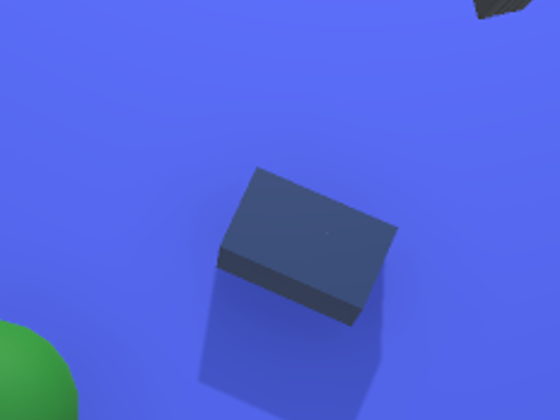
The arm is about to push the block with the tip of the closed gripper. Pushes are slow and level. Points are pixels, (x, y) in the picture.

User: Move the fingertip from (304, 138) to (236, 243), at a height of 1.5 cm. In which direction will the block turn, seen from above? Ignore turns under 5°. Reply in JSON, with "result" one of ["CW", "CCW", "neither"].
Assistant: {"result": "CCW"}
